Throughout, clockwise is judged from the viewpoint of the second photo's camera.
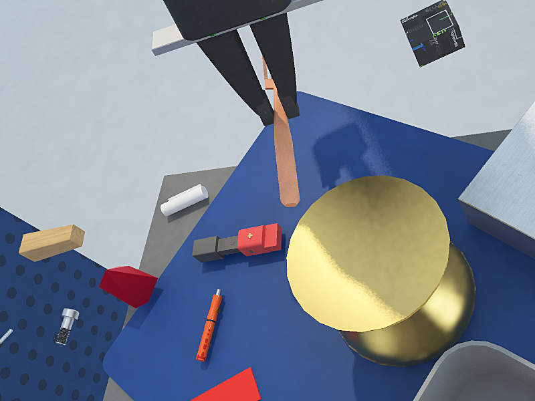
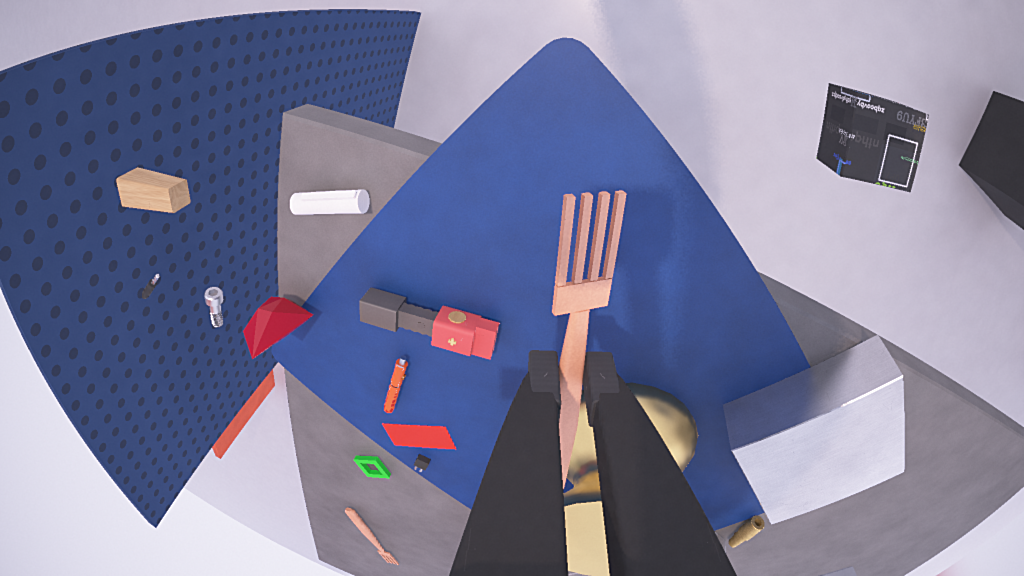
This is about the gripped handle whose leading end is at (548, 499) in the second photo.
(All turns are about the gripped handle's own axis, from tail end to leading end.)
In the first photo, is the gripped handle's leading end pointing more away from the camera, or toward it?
toward
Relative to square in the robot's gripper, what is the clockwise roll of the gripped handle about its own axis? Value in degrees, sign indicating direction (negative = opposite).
-21.9
